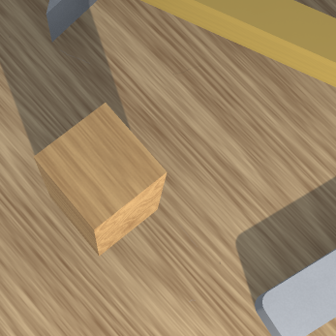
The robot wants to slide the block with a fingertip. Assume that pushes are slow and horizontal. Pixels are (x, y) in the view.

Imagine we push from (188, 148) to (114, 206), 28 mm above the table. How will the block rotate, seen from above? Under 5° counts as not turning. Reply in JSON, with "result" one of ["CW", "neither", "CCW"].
{"result": "CW"}

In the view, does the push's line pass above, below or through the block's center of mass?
Below it

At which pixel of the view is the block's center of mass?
(101, 185)
